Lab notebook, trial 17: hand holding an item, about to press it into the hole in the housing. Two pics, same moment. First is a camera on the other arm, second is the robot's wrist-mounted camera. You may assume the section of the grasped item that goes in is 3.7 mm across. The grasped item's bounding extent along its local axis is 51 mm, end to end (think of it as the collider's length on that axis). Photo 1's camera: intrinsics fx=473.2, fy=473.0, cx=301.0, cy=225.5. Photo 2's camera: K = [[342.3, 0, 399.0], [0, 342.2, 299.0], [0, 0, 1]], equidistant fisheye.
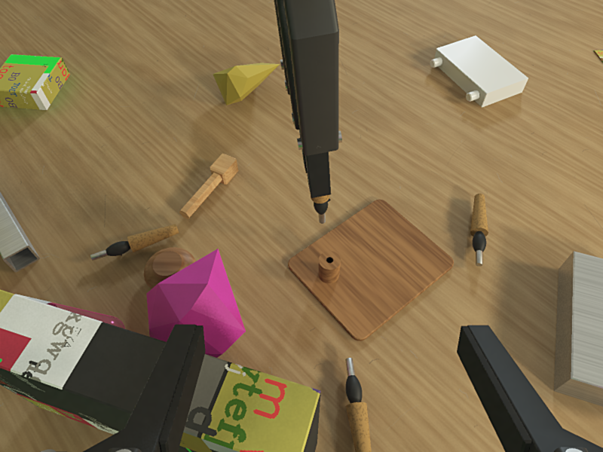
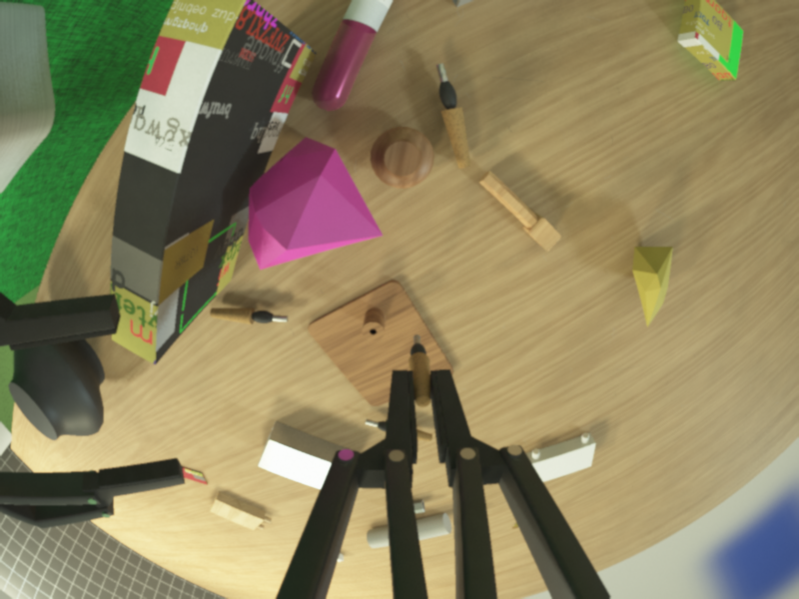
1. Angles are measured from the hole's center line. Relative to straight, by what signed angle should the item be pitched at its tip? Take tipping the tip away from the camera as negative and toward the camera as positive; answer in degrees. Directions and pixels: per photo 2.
+4°
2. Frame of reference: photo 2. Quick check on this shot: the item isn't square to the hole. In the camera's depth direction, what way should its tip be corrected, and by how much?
Toward the camera, 4°
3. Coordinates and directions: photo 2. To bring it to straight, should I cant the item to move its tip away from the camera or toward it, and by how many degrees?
Tip toward the camera, 4°
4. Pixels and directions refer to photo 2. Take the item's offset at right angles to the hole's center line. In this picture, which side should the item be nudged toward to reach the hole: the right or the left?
It should be nudged toward the left.
